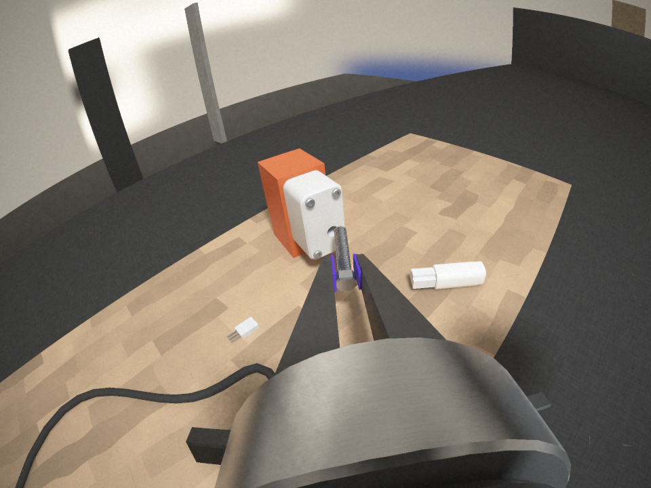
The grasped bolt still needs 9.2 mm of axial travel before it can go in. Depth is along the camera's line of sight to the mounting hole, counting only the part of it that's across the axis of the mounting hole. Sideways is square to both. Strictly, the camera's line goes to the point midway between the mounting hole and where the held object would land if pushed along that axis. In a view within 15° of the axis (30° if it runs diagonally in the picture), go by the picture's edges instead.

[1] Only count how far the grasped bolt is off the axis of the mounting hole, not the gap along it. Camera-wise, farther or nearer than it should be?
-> Nearer

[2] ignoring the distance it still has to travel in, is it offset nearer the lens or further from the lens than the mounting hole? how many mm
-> nearer the lens, 5 mm

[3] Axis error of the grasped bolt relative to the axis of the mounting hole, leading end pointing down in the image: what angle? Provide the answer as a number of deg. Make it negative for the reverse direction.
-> -29

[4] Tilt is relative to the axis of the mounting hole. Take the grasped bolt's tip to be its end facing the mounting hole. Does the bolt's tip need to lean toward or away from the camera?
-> It needs to lean toward the camera.

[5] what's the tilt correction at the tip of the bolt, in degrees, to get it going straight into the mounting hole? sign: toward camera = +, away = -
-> +8°
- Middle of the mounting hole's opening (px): (332, 231)
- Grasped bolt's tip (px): (340, 230)
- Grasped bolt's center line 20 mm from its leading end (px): (342, 254)
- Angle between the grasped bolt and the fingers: 32 degrees
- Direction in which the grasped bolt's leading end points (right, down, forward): [-0.04, -0.74, 0.68]
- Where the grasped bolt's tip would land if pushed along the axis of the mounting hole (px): (332, 223)
